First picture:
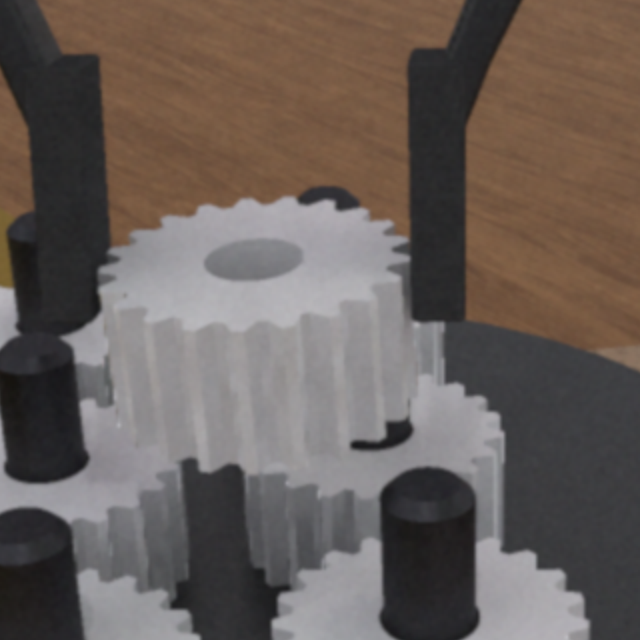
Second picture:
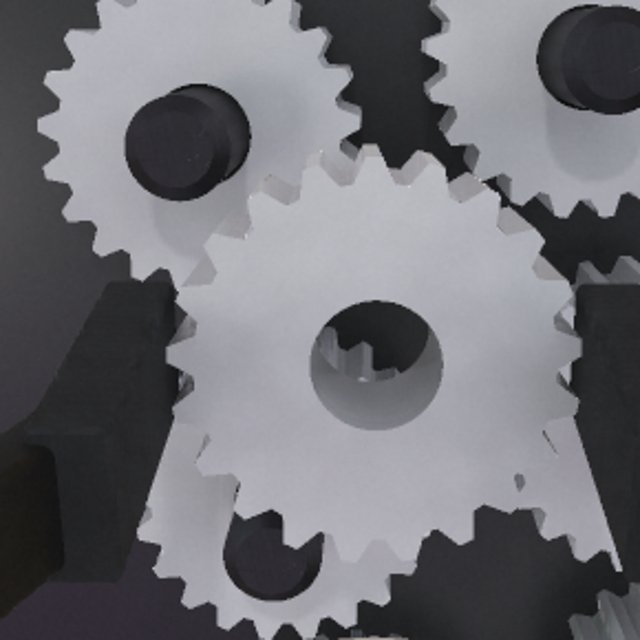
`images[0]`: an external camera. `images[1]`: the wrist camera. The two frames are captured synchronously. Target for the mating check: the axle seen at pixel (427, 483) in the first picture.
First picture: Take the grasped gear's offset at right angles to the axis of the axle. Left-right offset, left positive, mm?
23 mm
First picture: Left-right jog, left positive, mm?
-23 mm
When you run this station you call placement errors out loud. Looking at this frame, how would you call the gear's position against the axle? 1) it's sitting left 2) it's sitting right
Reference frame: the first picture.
1
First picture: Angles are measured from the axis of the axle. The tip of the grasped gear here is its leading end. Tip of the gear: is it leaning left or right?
Right.
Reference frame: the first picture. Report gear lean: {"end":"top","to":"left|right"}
{"end":"top","to":"left"}
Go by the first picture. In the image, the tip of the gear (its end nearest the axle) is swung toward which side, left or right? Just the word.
right
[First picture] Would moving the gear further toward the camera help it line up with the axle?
Yes
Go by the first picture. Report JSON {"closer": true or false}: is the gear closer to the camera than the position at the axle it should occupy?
{"closer": false}
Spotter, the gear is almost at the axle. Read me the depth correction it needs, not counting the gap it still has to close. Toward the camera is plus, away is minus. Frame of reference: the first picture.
+24 mm
